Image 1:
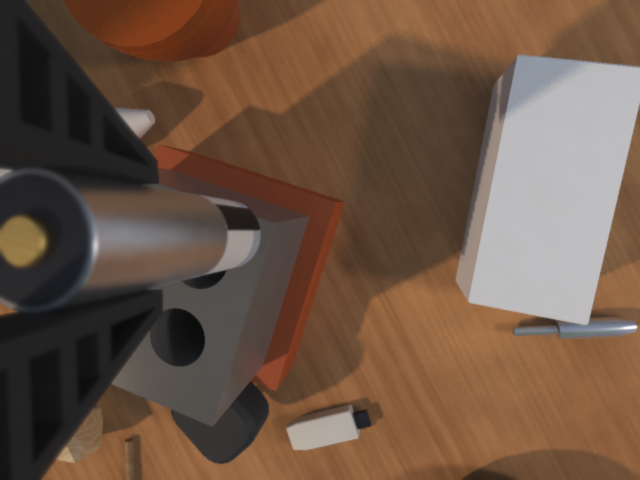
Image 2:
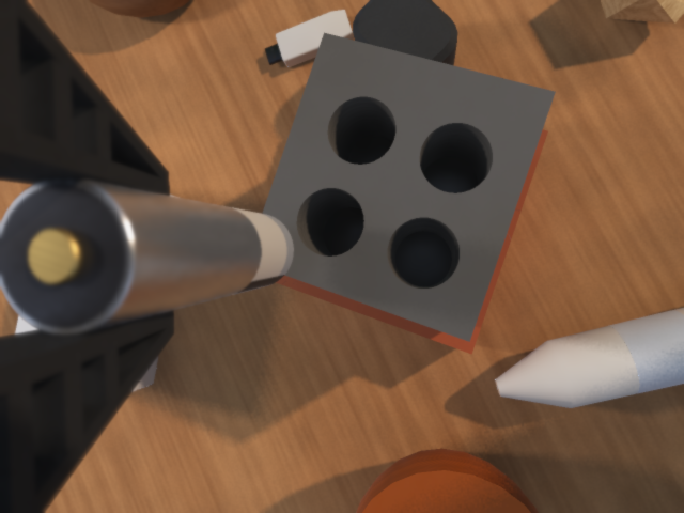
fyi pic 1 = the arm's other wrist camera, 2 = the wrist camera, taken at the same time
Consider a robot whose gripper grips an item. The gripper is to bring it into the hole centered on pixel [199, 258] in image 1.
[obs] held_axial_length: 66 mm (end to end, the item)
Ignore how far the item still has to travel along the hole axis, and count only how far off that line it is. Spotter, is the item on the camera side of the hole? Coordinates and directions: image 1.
Yes
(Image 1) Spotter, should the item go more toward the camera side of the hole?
No
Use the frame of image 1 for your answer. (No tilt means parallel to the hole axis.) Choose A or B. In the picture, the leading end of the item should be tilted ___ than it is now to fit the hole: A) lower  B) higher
B
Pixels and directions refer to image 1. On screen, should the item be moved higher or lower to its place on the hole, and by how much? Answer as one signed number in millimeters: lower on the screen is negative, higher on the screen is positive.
-4.5 mm
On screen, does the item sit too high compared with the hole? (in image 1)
Yes
